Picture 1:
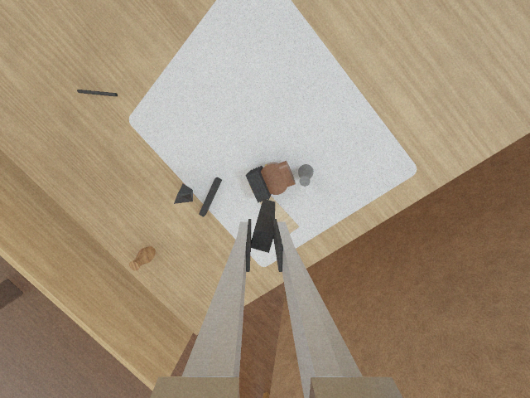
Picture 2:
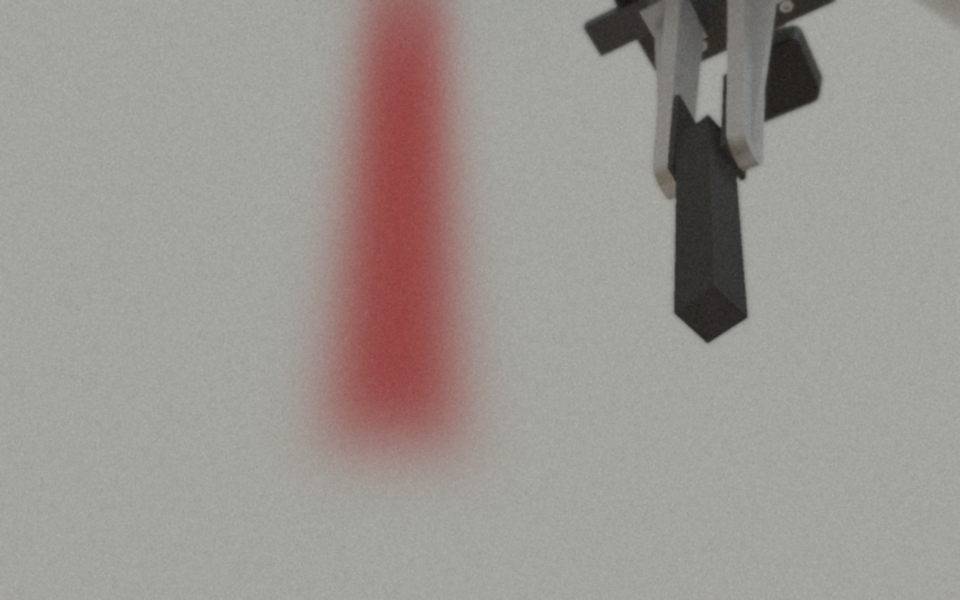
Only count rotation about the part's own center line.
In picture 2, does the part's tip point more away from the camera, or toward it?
toward
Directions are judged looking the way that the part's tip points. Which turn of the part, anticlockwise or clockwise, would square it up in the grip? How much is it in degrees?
anticlockwise, 15°
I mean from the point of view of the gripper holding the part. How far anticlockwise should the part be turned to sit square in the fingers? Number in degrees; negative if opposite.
15
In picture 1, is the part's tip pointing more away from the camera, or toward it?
away
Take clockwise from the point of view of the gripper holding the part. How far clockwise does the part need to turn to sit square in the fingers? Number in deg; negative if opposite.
-15
